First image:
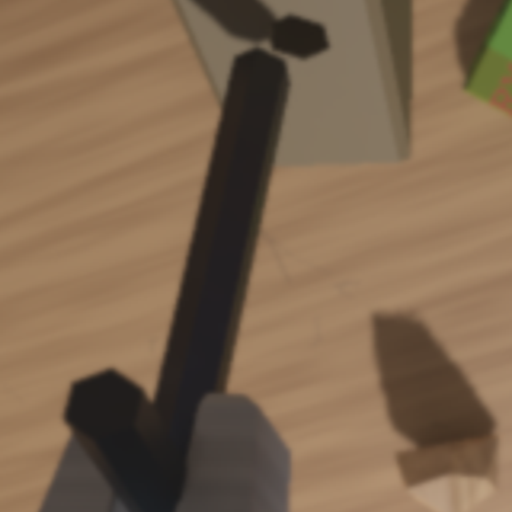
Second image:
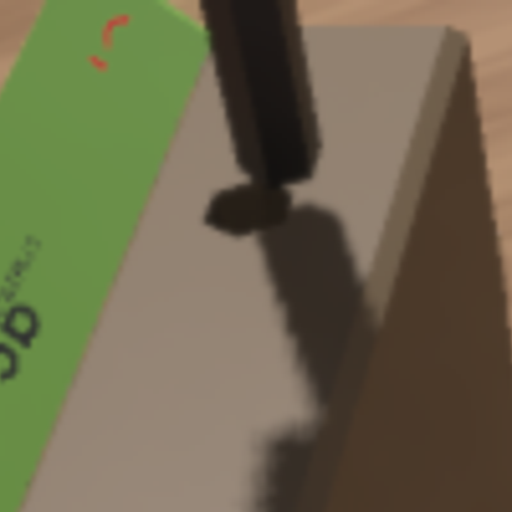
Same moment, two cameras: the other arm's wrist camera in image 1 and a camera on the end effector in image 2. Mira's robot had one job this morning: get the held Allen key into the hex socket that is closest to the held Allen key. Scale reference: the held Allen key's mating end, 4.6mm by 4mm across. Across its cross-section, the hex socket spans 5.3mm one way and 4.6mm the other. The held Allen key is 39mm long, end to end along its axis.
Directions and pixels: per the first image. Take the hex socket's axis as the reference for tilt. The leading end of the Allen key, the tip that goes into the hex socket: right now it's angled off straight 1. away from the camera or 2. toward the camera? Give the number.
1
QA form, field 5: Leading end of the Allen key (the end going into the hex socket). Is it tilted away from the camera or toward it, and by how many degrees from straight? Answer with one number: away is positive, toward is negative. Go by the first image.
8°
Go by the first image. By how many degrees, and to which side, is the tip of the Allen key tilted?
8° to the right
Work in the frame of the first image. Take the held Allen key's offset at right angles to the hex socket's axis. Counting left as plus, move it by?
-2.5 mm
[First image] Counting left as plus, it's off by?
2.5 mm
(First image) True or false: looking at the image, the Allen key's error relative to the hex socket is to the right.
False
